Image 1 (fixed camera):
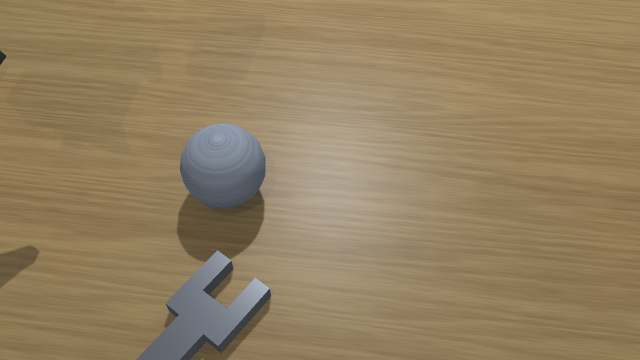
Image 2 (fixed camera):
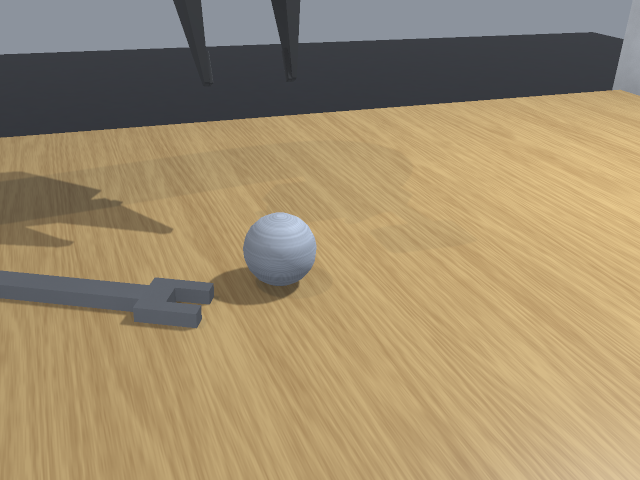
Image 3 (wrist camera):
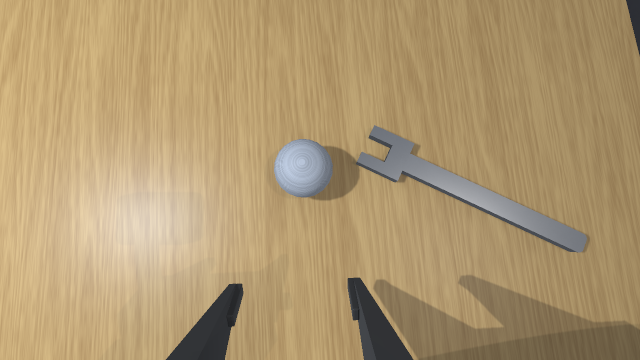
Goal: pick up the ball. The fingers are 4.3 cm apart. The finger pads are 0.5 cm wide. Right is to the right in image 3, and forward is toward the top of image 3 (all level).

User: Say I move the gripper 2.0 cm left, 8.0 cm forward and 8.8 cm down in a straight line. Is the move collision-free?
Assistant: No
